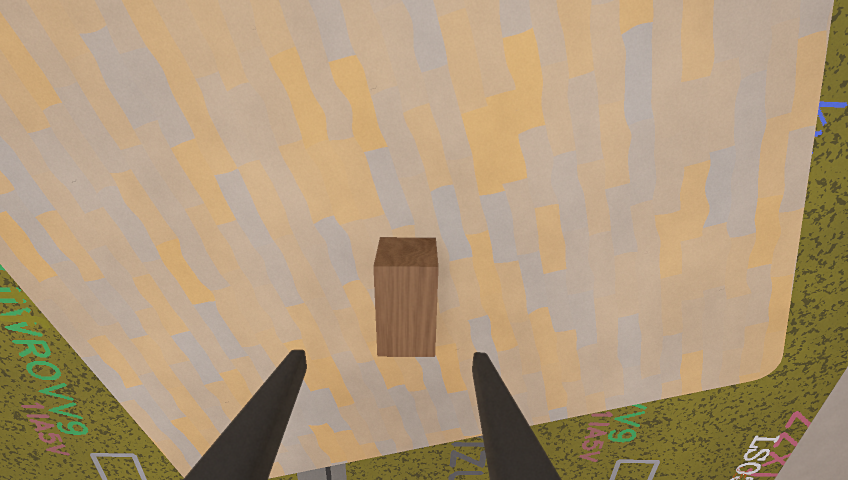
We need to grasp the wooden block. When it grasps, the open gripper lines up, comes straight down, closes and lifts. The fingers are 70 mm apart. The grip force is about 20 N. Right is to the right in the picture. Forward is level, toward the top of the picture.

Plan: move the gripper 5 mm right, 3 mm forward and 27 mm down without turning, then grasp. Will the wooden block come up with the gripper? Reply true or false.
false

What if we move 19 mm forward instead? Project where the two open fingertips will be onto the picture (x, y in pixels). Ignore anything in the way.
(299, 321) and (475, 324)

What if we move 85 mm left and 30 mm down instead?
(148, 317) and (292, 319)

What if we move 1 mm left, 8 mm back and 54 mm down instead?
(331, 301) and (457, 304)

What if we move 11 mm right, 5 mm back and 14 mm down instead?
(340, 345) and (492, 348)

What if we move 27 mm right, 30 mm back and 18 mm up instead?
(370, 445) and (539, 447)

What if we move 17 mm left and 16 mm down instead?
(278, 334) and (431, 337)

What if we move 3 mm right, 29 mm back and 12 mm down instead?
(327, 388) and (473, 389)
